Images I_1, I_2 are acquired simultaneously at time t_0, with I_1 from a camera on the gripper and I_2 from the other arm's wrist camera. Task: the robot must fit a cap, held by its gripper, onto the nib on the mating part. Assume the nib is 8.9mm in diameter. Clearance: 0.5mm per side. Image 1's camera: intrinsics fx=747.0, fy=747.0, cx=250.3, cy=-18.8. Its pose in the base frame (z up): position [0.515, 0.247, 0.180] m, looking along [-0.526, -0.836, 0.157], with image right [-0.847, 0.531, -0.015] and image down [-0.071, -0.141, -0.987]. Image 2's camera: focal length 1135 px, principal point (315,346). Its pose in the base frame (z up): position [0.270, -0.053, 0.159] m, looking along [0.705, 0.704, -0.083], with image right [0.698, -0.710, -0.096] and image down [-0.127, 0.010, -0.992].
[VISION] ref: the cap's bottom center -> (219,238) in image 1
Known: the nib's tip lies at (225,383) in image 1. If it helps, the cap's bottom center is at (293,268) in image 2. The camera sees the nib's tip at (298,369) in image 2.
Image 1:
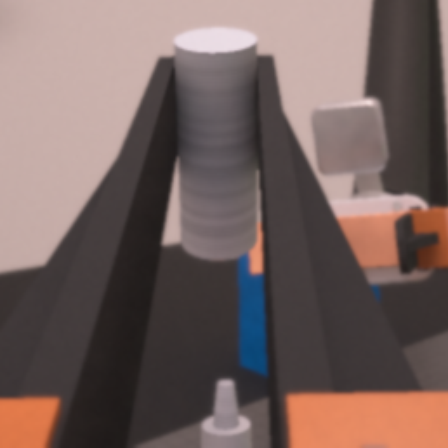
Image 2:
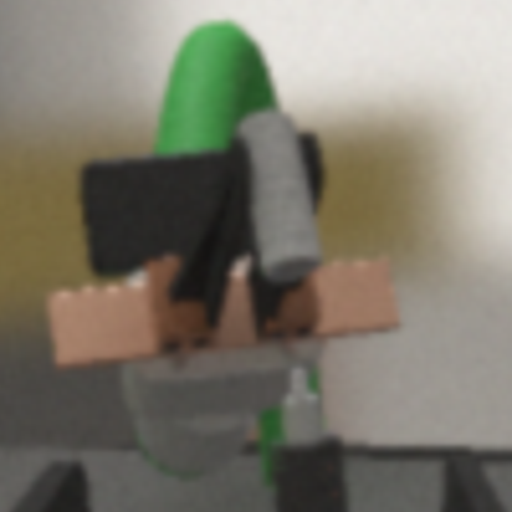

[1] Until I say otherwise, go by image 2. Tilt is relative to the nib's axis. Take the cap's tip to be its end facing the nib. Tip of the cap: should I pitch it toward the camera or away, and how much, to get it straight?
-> Away, 21°
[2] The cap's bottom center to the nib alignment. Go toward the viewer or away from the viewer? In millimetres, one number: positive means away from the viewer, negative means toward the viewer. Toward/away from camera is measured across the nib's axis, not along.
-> +1.0
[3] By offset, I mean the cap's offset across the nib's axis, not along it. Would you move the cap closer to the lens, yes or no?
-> No
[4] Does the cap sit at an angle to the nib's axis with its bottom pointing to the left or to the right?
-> right
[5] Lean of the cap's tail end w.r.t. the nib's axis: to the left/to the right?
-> left
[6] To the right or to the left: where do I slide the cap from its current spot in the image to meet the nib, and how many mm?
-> To the left, 1.1 mm
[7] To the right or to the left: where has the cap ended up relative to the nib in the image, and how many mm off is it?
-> To the right, 1.1 mm
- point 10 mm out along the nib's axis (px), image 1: (225,319)
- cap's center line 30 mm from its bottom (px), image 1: (216,75)
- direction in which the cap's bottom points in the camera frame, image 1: [0.01, 0.98, 0.22]
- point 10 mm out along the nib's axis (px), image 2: (294,326)
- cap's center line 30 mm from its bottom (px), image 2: (270,149)
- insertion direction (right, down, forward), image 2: [0.10, 0.99, 0.08]
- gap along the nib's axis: 23.0 mm
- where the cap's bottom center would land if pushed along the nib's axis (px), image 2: (303,369)
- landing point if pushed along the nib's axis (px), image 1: (220,380)
